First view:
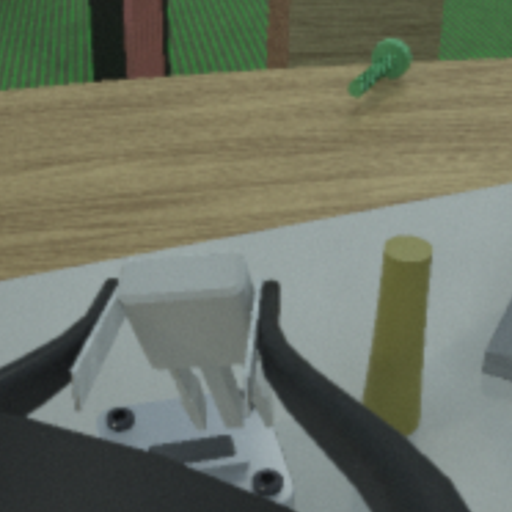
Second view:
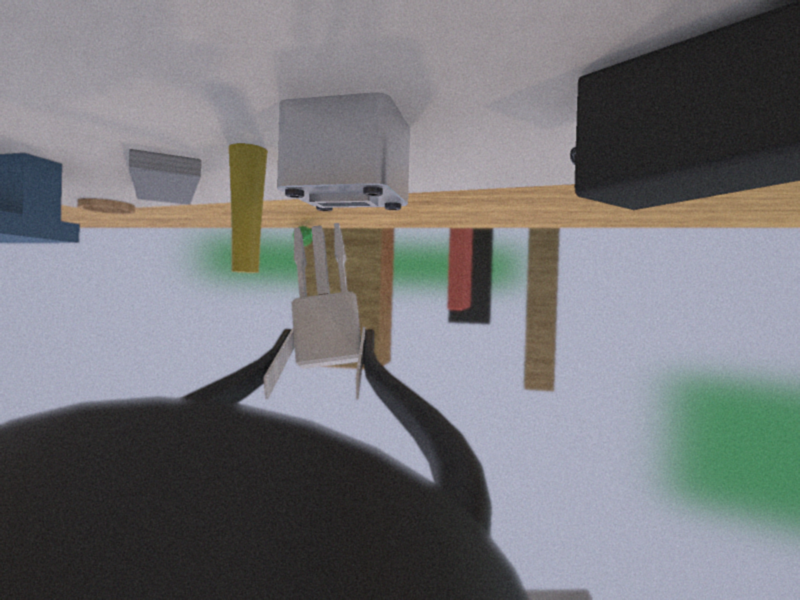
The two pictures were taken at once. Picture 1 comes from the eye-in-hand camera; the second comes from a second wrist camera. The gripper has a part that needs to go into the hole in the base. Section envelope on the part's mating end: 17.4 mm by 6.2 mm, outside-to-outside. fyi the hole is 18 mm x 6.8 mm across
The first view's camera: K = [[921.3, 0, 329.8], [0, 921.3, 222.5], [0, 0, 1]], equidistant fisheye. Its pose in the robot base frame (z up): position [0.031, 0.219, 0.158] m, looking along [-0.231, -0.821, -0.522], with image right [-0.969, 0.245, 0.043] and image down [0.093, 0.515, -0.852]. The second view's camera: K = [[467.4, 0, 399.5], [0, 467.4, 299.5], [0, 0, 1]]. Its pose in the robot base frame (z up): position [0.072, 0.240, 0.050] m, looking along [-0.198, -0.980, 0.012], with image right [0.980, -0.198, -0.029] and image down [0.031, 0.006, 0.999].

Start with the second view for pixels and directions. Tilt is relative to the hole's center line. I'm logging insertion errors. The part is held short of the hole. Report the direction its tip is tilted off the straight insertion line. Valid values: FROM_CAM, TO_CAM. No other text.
FROM_CAM
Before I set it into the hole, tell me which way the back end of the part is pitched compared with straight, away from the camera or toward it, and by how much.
Toward the camera by 18.8°
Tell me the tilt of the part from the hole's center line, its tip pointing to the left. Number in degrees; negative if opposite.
6.6
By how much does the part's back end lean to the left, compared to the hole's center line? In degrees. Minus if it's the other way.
-6.6
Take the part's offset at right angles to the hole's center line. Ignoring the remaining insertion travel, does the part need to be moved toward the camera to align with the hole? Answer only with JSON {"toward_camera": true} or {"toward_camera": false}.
{"toward_camera": true}
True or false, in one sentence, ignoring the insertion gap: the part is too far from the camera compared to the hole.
True, it is too far from the camera.
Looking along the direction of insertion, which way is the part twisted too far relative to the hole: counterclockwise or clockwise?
clockwise
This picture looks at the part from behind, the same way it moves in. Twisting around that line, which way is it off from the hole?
Clockwise.
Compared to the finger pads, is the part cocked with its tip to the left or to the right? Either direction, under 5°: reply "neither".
left
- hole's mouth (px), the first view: (192, 451)
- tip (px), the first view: (235, 416)
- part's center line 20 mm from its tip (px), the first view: (214, 364)
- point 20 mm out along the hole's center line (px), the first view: (186, 379)
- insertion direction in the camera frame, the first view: [-0.04, 0.85, 0.52]
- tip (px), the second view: (317, 229)
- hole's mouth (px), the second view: (344, 204)
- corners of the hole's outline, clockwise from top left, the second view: (316, 202), (365, 201), (371, 205), (323, 206)
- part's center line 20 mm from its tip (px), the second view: (322, 282)
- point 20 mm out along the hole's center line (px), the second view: (342, 261)
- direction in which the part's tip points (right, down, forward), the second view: [-0.13, -0.95, 0.29]
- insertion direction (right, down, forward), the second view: [0.03, -1.00, -0.01]
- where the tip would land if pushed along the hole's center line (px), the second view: (318, 204)
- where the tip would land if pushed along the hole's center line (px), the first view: (236, 445)
